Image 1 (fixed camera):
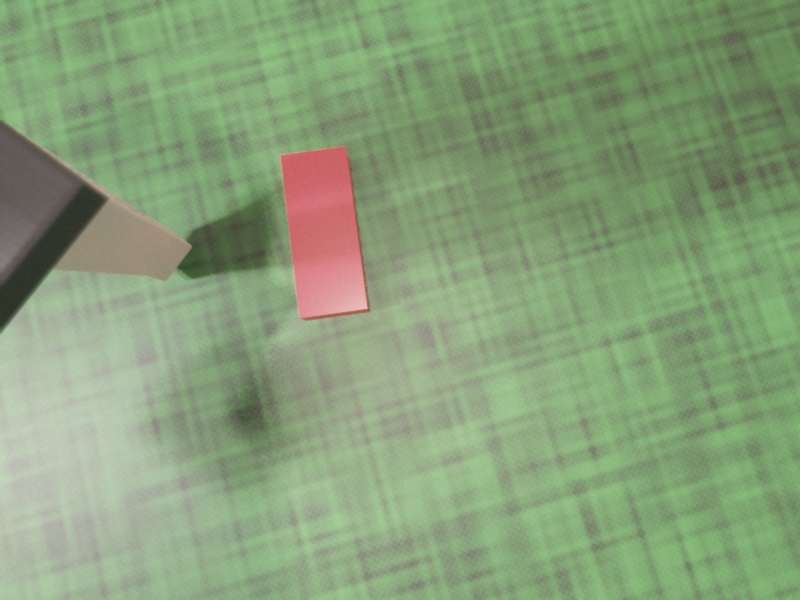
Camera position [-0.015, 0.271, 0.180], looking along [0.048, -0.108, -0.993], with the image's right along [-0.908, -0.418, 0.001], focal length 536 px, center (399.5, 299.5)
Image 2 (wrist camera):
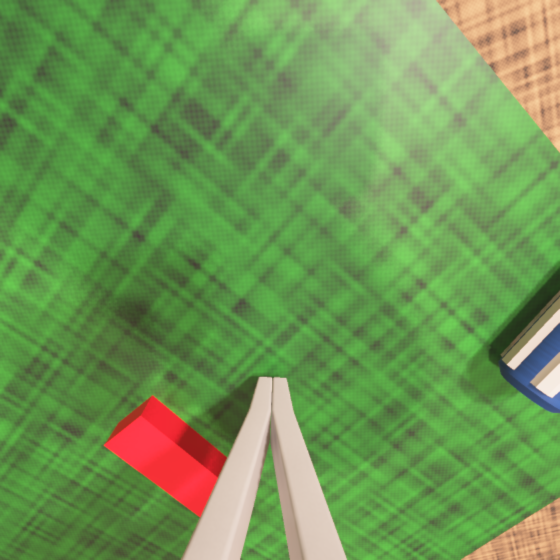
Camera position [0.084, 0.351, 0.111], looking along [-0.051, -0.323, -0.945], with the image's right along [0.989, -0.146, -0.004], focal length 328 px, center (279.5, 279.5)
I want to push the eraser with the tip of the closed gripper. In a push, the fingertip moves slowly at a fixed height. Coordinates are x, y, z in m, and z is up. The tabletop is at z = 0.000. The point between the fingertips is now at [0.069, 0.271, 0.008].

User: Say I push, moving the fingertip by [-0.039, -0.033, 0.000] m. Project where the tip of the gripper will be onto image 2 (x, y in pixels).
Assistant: [190, 469]

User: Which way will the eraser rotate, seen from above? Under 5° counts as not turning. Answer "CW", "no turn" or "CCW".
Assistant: CW

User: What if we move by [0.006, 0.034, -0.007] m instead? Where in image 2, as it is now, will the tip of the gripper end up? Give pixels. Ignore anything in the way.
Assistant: [274, 302]

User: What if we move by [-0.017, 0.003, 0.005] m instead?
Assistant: [224, 399]
